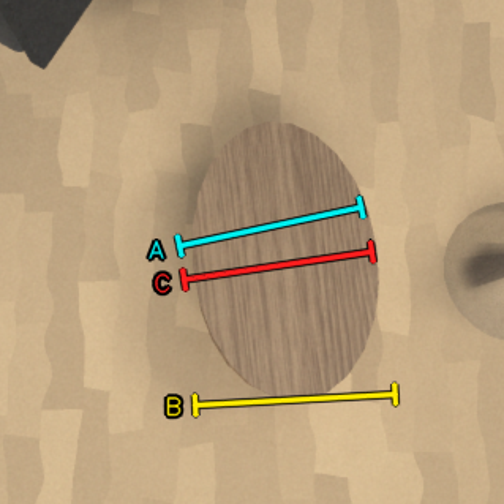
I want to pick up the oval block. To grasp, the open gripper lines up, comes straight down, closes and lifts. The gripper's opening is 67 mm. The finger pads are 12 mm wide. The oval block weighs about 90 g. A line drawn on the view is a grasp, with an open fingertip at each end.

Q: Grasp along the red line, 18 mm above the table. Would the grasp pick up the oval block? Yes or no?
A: Yes
